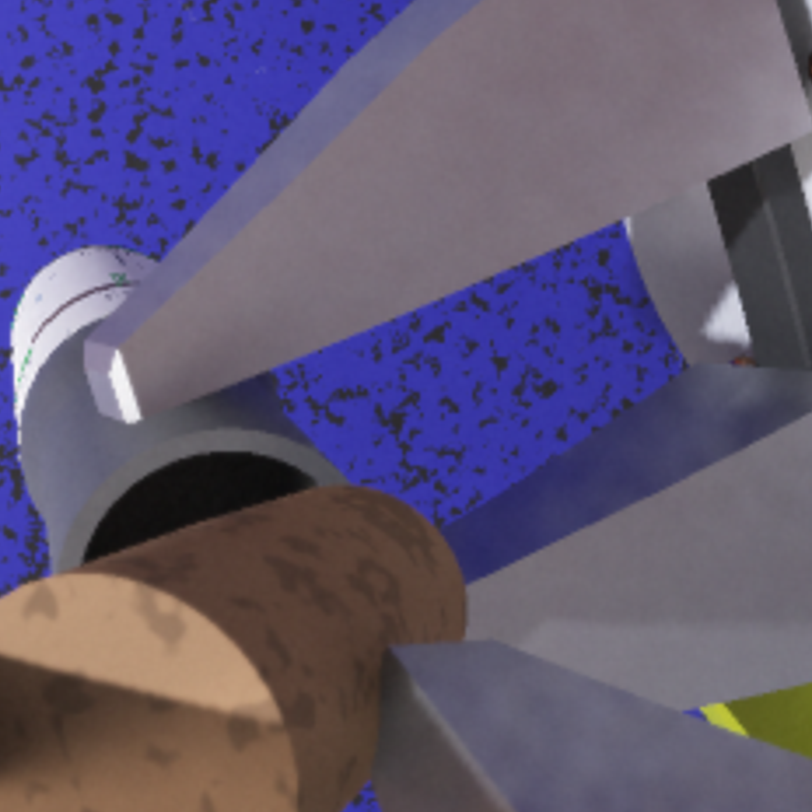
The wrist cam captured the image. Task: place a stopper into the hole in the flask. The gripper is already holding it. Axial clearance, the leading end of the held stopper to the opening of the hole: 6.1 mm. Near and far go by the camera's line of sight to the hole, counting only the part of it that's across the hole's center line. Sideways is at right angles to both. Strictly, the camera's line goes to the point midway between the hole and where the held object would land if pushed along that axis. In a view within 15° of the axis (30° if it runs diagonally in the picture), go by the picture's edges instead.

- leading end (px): (348, 604)
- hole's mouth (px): (221, 587)
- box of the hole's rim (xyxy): [77, 450, 360, 717]
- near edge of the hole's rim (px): (152, 471)
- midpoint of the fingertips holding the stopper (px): (175, 715)
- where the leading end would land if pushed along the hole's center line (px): (330, 580)
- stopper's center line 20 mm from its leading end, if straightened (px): (419, 705)
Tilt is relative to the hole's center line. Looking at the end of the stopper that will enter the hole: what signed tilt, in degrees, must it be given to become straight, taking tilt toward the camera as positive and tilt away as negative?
21°
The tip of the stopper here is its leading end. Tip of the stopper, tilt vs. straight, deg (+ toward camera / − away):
-21°
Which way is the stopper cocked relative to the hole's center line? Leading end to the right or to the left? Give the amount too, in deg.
28° right
